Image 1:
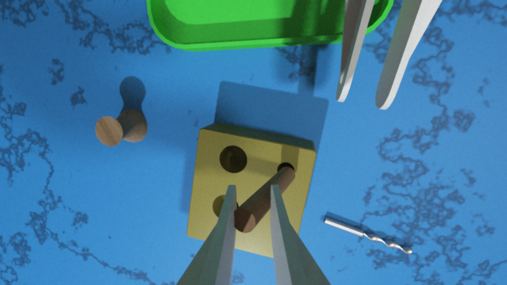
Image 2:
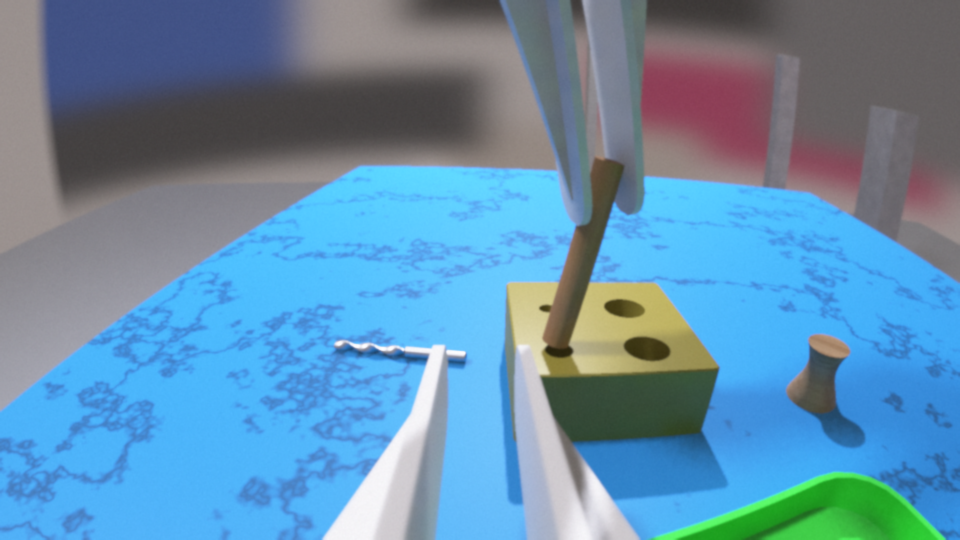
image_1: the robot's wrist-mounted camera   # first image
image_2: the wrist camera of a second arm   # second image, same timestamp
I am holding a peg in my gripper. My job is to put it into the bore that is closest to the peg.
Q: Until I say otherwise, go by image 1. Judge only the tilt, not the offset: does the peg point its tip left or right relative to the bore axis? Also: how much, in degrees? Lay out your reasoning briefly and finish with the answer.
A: Tip at (287, 174)
50 mm back along its center line: (256, 206)
If it were straight, that would be at (280, 212)
The difference has a component of 24.6 px left
At about 2.4 px/mm, that's 24.6 / 2.4 = 10.3 mm
Its back end leans asin(10.3 / 50) = 12° that way, so its tip points right
So: right, 12°
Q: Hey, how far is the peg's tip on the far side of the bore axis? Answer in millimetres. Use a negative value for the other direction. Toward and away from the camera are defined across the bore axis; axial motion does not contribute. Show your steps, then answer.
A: Image 1: tip at (287, 174), bore at (285, 170)
Image 2: tip at (555, 341), bore at (559, 350)
Let g be the gap along the axis, d the offset away from image 1's camera, and s the offset to the right in image 1
s ≈ 1.3 mm
In image 1 it looks 2.3 mm out along the axis: 0.3 g + 0.95 d - 0.01 s = 2.3
In image 2 it looks 3.1 mm out along the axis: 0.86 g + 0.5 d - 0.11 s = 3.1
Solving: g = 2.9 mm, d = 1.5 mm
So: 1.5
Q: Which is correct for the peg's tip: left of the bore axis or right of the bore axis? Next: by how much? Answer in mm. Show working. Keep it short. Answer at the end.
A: Tip at (287, 174), bore at (285, 170)
Gap along the axis ≈ 2.8 mm
Pushed straight in, it lands at (287, 173)
Its miss has a component of 2.1 px right
Scale that way ≈ 1.69 px/mm
Offset = 2.1 / 1.69 = 1.2 mm
So: right, 1.2 mm
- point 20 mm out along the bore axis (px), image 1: (283, 181)
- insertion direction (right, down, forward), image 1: [0.17, -0.20, 0.97]
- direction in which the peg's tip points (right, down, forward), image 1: [0.37, -0.16, 0.92]
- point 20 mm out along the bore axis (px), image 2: (563, 298)
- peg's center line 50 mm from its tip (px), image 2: (597, 204)
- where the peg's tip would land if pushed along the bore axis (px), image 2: (554, 347)
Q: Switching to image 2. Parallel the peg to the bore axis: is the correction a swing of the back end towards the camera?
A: yes
